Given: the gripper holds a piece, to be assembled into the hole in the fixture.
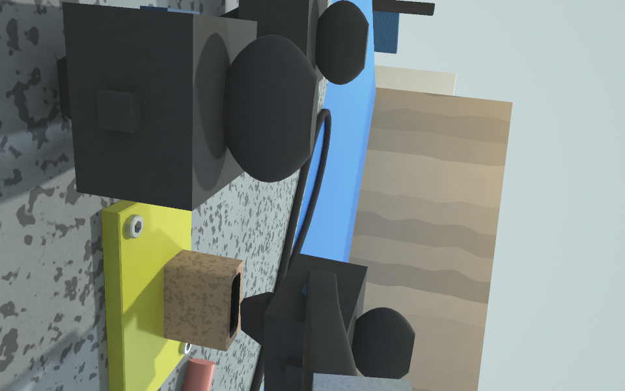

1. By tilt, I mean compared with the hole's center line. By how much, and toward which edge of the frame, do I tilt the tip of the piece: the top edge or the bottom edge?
2° toward the bottom edge
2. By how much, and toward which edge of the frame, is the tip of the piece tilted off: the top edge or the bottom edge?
2° toward the top edge
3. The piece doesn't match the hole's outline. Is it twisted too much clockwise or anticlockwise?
anticlockwise
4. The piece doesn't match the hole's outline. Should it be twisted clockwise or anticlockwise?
clockwise
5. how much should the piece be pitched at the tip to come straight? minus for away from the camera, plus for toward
+3°
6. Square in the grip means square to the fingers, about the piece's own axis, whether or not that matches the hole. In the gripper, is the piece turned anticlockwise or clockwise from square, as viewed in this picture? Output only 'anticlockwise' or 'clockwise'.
anticlockwise
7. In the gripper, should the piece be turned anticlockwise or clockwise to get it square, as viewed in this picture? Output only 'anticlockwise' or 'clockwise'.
clockwise
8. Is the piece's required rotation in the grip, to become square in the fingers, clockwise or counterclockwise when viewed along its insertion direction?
Clockwise
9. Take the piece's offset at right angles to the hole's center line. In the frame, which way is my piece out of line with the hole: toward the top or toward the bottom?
bottom
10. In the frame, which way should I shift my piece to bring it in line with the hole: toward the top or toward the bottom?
top
